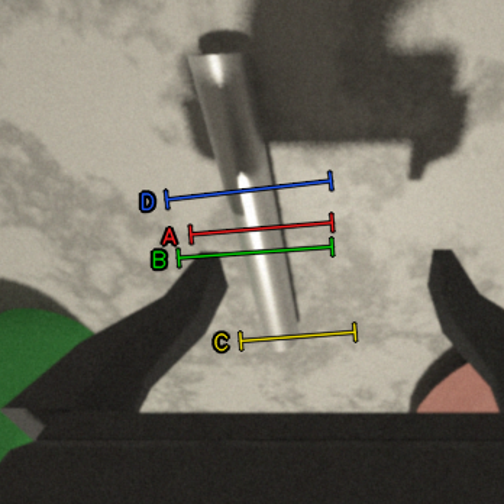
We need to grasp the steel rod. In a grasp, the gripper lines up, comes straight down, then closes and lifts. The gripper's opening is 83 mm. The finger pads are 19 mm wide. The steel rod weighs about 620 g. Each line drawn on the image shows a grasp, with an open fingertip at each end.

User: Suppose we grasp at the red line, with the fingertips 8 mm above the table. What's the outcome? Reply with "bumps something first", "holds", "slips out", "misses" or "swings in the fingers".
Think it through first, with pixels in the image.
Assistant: Open fingertips: (190, 234) and (332, 222)
Way in: clear.
The fingers overlap it by 16 mm from their tips.
Width at the pads: 24 mm
Once gripped, the pads press on it head-on.
Weight: about 620 g
Center of mass: (258, 232), 0 mm horizontally from the middle of where it's gripped
The pads can hold that.
Answer: holds
